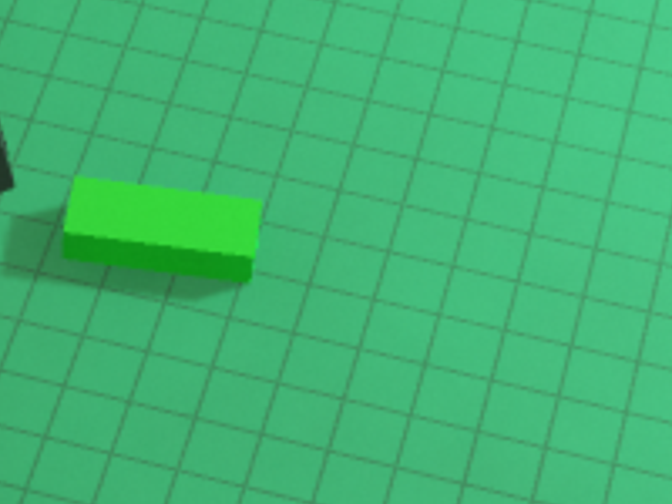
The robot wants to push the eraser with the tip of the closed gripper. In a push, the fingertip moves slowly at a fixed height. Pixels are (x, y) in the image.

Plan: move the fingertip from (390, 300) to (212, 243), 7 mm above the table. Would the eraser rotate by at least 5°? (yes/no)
no
